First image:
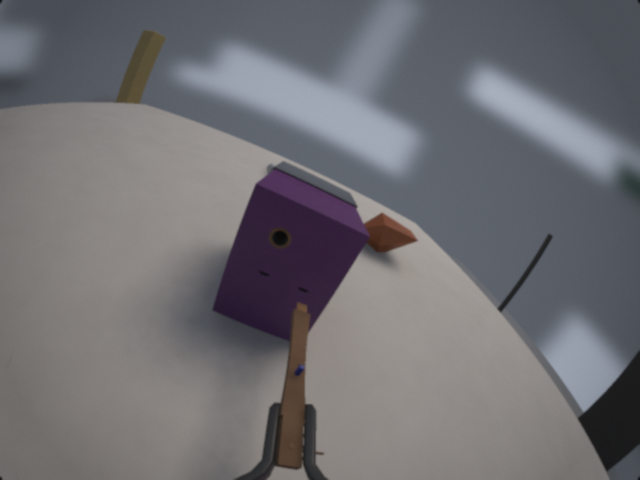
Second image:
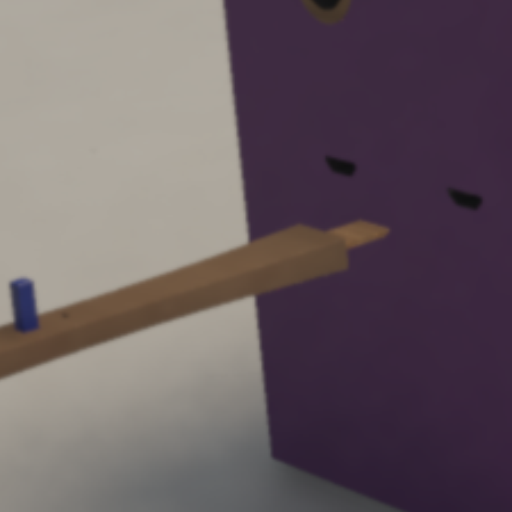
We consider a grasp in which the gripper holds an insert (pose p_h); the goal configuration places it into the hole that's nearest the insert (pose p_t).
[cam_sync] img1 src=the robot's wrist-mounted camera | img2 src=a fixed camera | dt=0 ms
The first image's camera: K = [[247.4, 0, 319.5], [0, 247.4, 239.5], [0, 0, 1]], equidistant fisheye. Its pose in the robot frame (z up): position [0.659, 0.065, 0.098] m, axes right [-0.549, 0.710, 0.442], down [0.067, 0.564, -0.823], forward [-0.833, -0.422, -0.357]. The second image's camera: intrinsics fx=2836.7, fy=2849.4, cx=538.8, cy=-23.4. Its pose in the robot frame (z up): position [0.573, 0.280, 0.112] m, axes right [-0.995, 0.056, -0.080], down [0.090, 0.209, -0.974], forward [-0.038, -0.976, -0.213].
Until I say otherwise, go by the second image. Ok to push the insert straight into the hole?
Yes. It's lined up and straight, so guide it straight in.
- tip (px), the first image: (302, 304)
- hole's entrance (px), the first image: (303, 290)
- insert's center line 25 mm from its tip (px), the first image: (297, 348)
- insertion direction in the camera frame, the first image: [0.00, -0.40, 0.92]
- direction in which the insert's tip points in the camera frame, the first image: [0.00, -0.40, 0.92]
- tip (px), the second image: (375, 229)
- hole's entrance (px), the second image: (465, 199)
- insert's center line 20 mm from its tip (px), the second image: (193, 288)
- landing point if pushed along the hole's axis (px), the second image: (466, 199)
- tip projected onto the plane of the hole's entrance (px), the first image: (303, 290)
